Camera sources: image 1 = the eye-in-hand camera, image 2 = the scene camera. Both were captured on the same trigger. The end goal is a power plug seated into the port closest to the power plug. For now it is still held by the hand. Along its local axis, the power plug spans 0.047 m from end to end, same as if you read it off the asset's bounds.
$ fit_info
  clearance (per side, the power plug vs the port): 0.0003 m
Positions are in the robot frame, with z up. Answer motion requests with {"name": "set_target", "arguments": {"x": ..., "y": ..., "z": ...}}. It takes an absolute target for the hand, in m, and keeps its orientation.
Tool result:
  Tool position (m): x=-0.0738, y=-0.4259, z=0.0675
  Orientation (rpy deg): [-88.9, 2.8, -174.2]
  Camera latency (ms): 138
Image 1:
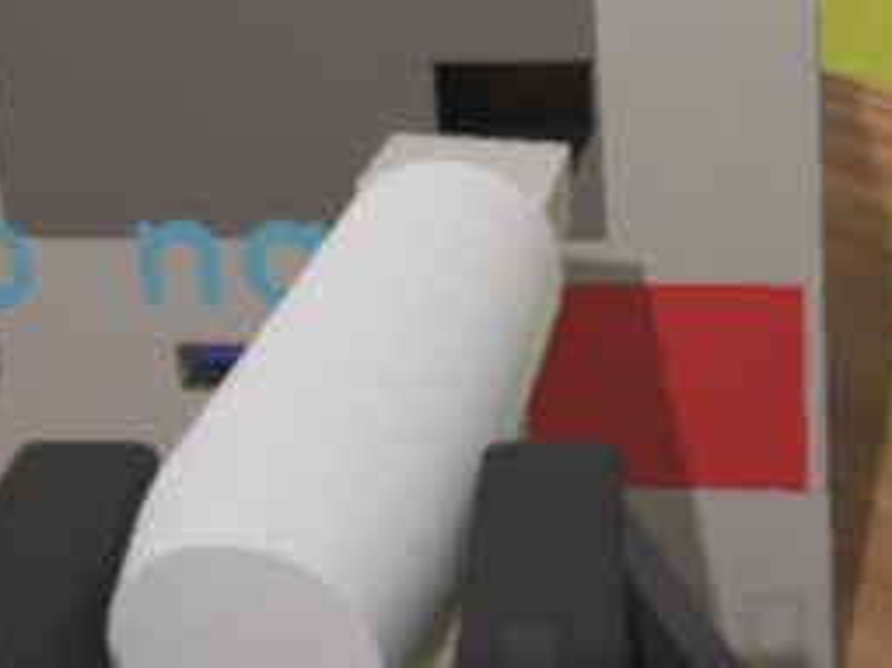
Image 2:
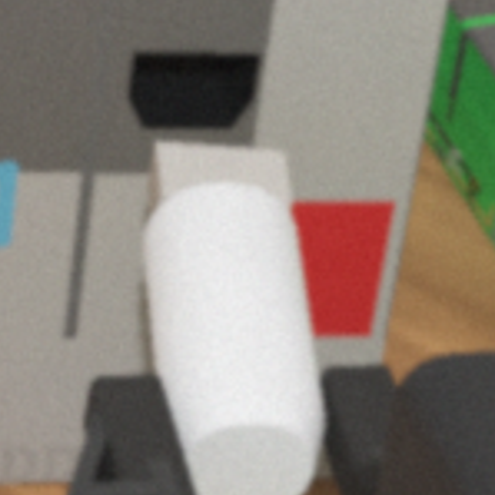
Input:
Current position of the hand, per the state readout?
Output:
x=-0.0738, y=-0.4259, z=0.0675
